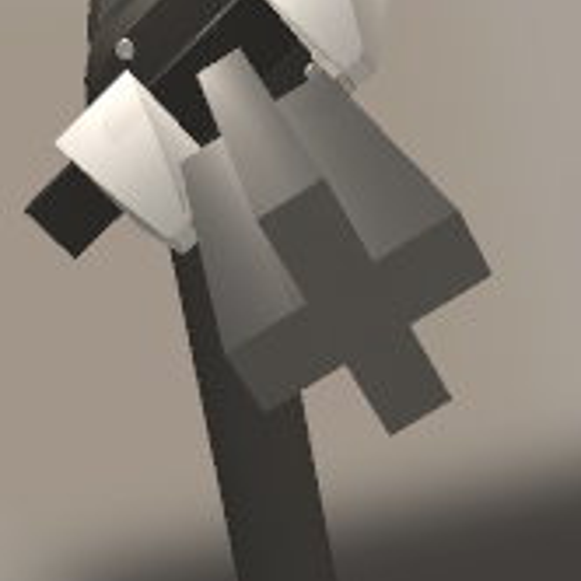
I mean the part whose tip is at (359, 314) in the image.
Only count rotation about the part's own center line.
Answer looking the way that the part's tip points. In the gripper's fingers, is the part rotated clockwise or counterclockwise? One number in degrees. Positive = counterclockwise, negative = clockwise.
12

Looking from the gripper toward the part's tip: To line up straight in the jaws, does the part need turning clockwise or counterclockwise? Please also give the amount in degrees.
clockwise, 12 degrees

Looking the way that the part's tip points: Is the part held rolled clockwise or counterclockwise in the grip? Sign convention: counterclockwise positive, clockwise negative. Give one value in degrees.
12

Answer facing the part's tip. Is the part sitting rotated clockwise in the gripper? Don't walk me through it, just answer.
yes
